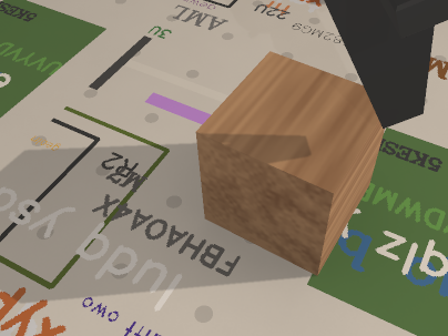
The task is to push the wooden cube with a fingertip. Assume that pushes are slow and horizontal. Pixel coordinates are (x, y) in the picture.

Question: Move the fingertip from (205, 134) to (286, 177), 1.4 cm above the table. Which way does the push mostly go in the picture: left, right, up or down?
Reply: right

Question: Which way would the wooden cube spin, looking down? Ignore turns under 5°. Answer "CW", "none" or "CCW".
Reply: none
